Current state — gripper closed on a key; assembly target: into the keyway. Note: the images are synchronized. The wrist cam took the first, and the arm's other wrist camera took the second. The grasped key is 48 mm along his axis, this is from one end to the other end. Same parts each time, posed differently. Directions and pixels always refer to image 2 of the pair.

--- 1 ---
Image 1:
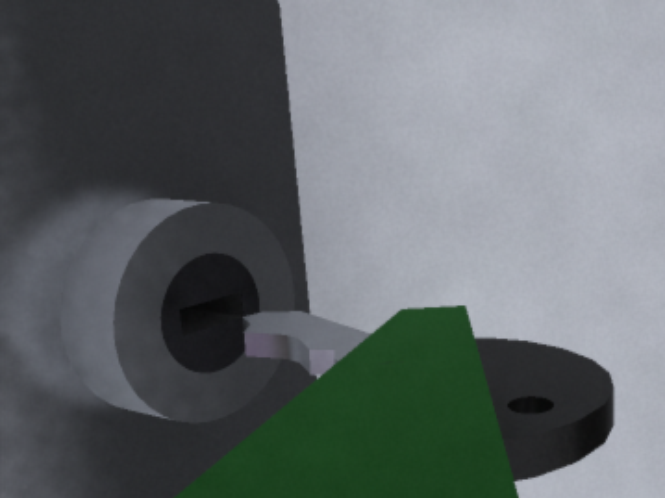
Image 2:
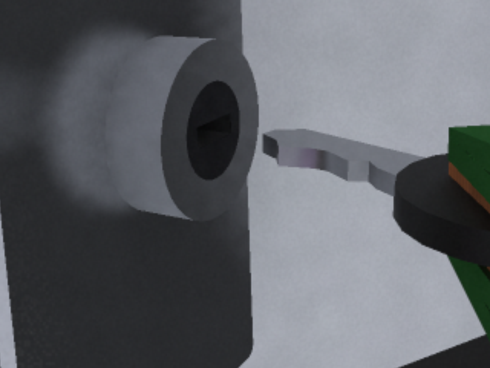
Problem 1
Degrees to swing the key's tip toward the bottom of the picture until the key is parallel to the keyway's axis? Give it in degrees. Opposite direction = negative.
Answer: +6
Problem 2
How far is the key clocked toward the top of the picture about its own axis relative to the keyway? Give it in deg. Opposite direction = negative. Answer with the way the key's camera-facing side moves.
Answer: 0
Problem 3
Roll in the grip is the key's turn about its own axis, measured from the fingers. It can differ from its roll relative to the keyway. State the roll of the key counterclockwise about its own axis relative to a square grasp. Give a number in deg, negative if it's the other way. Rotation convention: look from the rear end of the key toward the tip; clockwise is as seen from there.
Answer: 0
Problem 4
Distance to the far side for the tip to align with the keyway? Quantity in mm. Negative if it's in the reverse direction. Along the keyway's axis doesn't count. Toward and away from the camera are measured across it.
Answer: +3.6
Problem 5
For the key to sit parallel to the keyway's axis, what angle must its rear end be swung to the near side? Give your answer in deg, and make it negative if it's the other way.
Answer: -9
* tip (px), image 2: (268, 141)

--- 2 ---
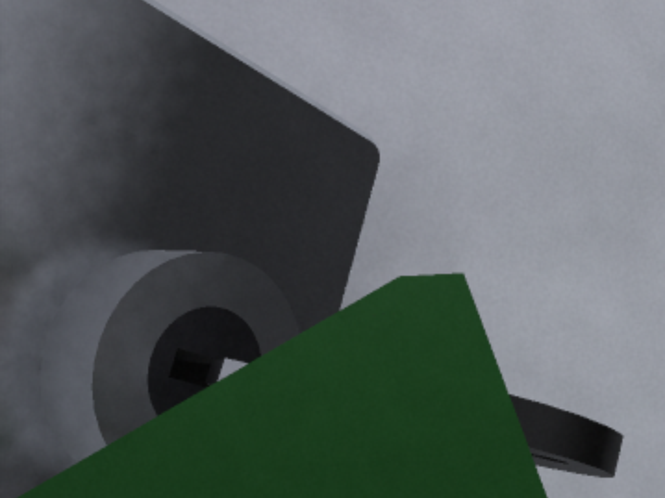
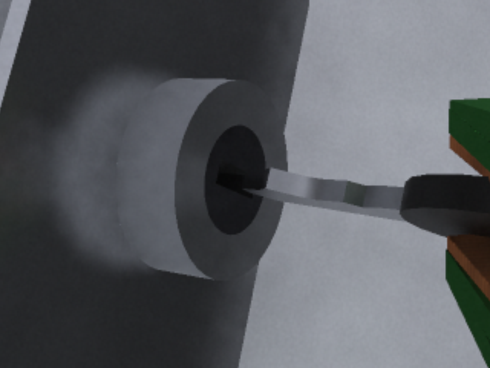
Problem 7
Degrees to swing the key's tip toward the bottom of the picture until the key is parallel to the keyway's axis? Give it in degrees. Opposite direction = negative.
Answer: +3
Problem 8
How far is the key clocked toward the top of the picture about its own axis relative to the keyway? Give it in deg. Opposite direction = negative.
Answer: +1
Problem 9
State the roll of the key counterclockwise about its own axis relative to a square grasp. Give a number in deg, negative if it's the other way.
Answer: -31
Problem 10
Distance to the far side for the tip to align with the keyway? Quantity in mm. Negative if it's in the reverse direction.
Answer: +0.2
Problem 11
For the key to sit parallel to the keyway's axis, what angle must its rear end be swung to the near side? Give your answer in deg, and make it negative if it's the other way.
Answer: +4
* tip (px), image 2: (248, 180)
